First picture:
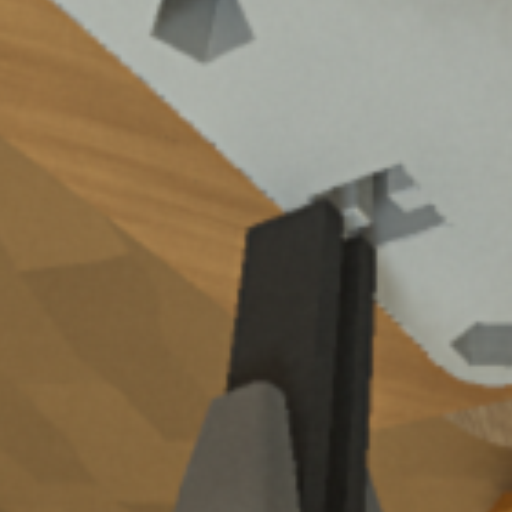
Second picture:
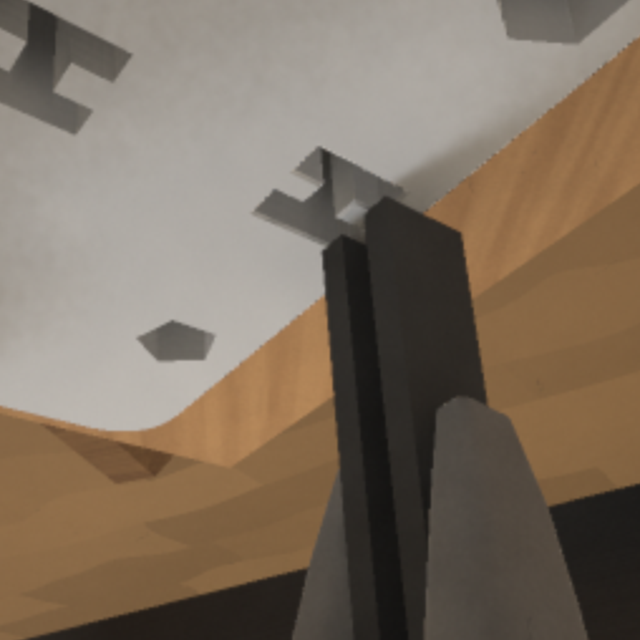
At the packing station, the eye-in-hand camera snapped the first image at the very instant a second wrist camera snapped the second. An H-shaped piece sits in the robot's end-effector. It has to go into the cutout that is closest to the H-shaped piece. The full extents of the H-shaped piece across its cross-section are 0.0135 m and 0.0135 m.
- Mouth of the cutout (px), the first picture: (379, 211)
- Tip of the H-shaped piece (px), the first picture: (312, 238)
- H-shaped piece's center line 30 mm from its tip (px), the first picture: (296, 425)
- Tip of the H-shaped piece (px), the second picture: (391, 242)
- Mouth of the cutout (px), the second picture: (329, 203)
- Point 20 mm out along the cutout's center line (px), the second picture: (341, 336)
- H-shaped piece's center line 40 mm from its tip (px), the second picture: (423, 516)
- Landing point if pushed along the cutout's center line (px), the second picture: (390, 234)
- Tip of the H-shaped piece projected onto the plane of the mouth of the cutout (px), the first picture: (313, 232)
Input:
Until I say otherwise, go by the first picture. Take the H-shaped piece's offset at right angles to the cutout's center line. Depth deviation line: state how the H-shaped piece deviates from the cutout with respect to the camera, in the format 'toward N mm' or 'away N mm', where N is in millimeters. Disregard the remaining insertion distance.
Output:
away 6 mm
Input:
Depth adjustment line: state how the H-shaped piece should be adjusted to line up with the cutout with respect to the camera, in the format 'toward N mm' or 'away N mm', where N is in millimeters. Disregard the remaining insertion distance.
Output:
toward 6 mm
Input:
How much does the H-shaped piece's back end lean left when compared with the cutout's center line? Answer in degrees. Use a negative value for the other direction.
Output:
0
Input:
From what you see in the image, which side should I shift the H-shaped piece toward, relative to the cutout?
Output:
The right
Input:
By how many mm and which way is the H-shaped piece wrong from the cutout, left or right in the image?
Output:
9 mm left
